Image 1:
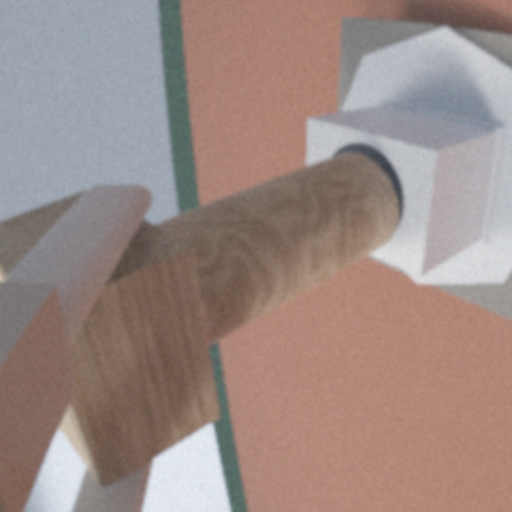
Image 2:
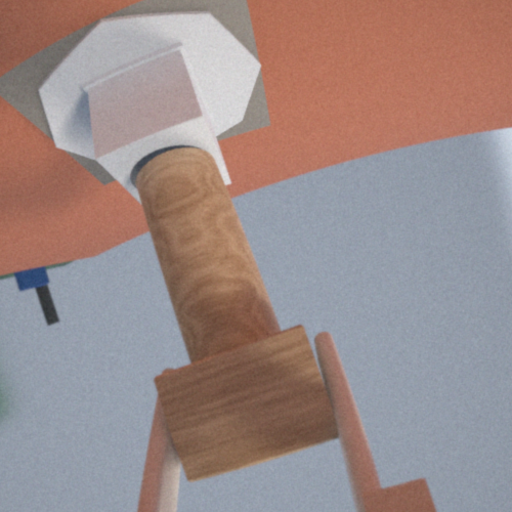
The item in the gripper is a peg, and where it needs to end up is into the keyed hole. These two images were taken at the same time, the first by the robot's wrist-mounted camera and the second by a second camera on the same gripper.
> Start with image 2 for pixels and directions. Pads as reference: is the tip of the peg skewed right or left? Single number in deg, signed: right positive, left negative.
-6
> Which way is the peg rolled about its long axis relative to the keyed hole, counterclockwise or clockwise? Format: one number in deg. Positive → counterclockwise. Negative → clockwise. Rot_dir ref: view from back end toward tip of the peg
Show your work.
Across its tip, its midline runs from (141, 188) to (211, 158)
Matched to the keyed hole, that would run from (141, 188) to (211, 158)
So it's rolled about 0°
=> 0
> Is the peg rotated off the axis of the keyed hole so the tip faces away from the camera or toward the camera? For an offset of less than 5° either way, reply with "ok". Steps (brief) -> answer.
If it were straight, the peg would be seen about 56° from end-on
It's seen about 55° from end-on
Its back end leans 56 - 55 = 1° toward the camera, so its tip points away from the camera
=> ok
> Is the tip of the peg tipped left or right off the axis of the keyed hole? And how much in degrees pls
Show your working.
Tip at (175, 173)
50 mm back along its center line: (205, 259)
If it were straight, that would be at (198, 261)
The difference has a component of 7.8 px right
At about 2.22 px/mm, that's 7.8 / 2.22 = 3.5 mm
Its back end leans asin(3.5 / 50) = 4° that way, so its tip points left
=> 4° left
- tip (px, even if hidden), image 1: (359, 201)
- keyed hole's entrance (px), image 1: (361, 193)
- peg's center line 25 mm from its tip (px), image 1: (316, 221)
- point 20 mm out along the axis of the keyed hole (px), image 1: (328, 205)
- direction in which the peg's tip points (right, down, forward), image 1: [0.70, -0.35, 0.62]
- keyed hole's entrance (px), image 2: (171, 171)
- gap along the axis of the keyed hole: 2.8 mm
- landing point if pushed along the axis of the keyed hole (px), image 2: (174, 168)
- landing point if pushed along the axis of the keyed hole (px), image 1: (363, 199)
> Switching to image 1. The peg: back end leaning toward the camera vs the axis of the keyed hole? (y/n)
no
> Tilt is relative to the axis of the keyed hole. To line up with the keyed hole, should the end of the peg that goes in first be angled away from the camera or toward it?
away
